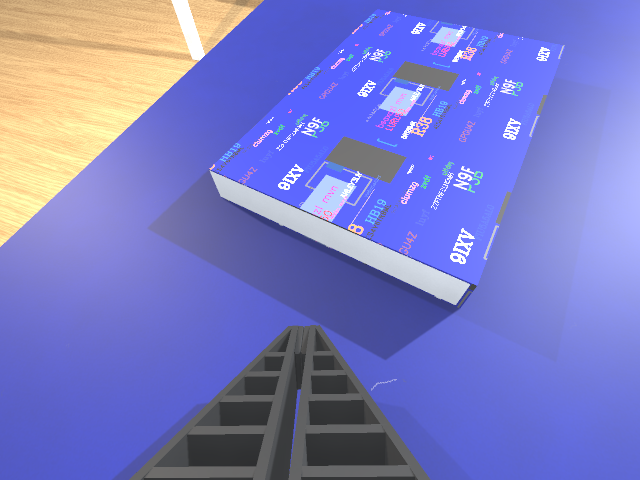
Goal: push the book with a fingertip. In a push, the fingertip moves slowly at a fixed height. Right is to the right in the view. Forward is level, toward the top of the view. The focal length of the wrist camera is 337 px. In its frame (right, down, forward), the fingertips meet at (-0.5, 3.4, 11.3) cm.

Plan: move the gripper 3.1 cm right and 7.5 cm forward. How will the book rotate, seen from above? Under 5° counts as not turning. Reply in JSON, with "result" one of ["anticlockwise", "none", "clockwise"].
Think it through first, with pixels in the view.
The push goes from (305, 342) to (375, 177).
In the view, it goes mostly up.
The center of mass is at (406, 115). Projected to the push's height, it's at (408, 107).
The push's line passes through the center of mass.
Pushing up, through the center of mass, slides it with almost no turn.
Answer: {"result": "none"}

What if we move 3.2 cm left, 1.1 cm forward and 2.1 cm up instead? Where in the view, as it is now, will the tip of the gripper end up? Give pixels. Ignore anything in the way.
(197, 286)

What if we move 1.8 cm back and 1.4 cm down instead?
(307, 407)
